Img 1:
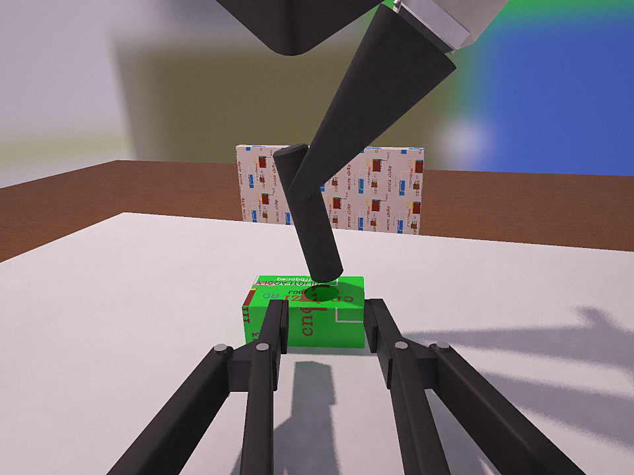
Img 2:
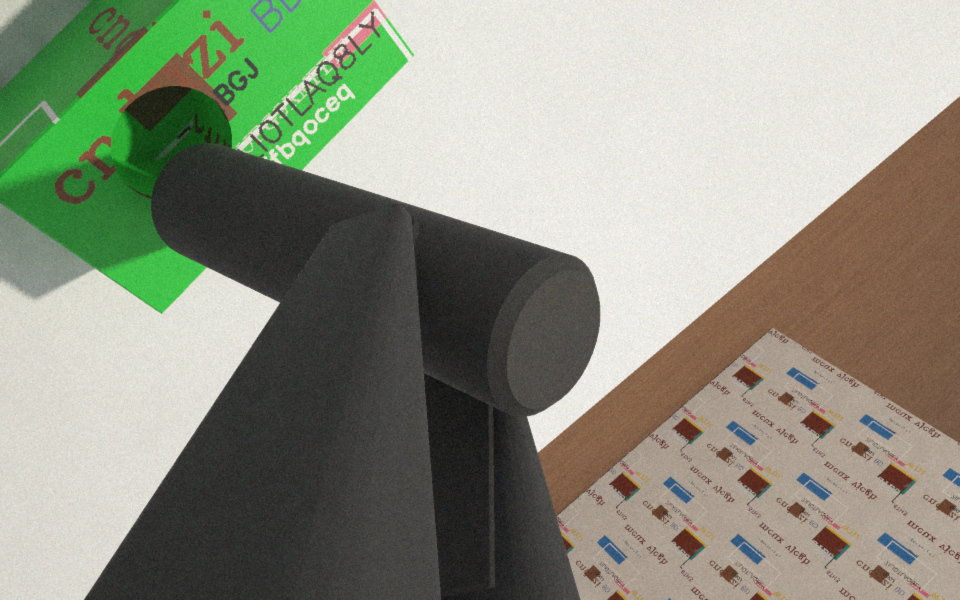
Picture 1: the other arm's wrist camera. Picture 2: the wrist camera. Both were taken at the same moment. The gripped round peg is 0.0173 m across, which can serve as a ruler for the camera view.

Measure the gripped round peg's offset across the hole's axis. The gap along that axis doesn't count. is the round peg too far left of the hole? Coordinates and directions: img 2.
no
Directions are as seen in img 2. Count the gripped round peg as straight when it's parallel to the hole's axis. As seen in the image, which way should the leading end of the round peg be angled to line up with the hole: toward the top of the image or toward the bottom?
top
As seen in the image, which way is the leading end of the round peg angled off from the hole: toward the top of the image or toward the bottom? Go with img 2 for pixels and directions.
bottom
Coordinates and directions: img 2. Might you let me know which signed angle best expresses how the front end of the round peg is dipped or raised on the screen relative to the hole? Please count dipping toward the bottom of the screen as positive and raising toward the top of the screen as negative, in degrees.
+7°
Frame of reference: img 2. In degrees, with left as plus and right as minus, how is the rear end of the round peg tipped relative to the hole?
-12°
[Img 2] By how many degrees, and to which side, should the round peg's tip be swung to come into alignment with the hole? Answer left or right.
12 degrees, right
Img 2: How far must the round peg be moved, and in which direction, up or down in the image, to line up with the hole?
6.5 mm up
